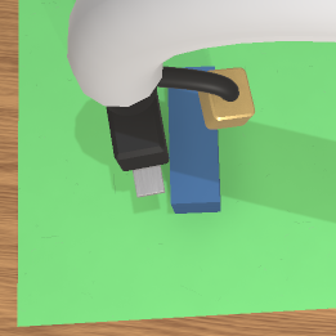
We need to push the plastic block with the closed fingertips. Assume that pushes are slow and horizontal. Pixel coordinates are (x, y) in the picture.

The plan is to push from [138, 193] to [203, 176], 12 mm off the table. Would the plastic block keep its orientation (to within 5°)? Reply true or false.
false
